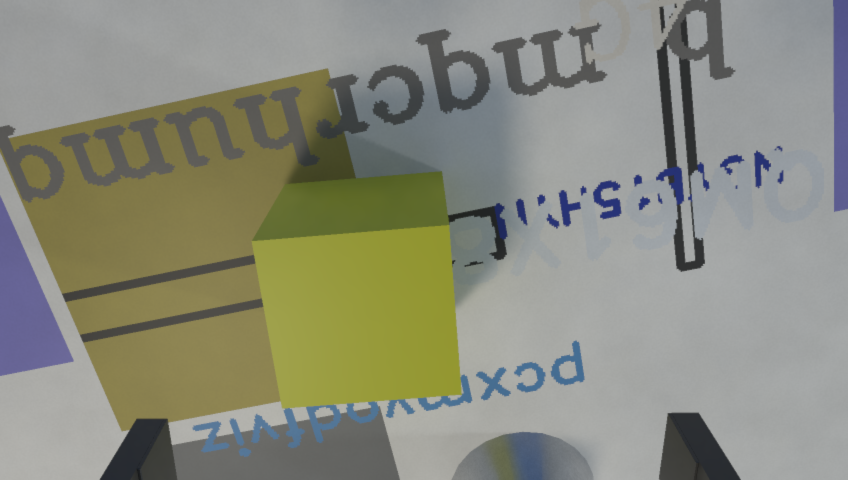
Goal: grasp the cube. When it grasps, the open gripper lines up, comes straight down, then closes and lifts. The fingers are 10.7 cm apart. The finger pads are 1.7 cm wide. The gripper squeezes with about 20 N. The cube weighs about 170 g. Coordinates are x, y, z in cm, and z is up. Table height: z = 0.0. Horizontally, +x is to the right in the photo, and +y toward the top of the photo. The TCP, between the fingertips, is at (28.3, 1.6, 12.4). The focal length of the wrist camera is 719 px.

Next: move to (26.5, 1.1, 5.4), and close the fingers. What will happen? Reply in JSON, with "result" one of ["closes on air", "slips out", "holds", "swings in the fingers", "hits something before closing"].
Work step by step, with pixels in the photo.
Open fingertips: (188, 322) and (532, 319)
Their height above the table: 5.4 cm
Way in: clear.
The fingers overlap it by 0.4 cm from their tips.
Width at the pads: 5.8 cm
Once gripped, the pads press on it head-on.
Weight: about 170 g
Center of mass: (367, 282), 0.2 cm horizontally from the middle of where it's gripped
The pads can hold that.
Answer: {"result": "holds"}

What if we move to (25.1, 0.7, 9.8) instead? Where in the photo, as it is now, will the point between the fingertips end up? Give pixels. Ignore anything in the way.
(295, 413)

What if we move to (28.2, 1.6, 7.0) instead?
(415, 330)
